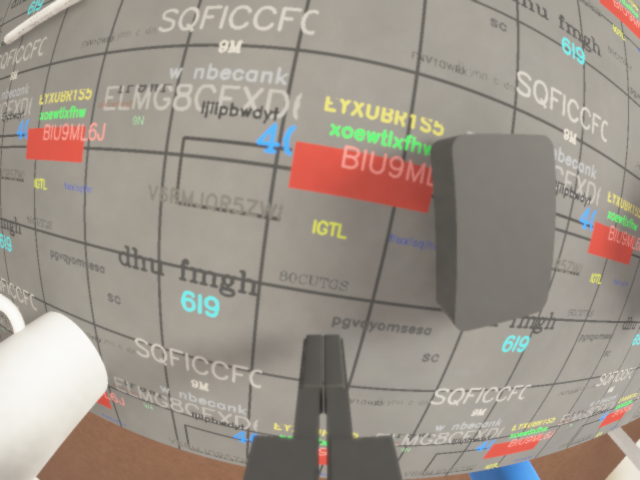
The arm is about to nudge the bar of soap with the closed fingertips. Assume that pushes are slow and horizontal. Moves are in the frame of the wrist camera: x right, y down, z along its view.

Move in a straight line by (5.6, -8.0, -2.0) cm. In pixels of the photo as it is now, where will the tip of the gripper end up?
(462, 161)

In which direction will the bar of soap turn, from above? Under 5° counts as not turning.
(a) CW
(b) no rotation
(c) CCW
a

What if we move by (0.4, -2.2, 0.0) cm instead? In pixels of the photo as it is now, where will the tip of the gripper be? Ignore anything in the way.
(331, 301)
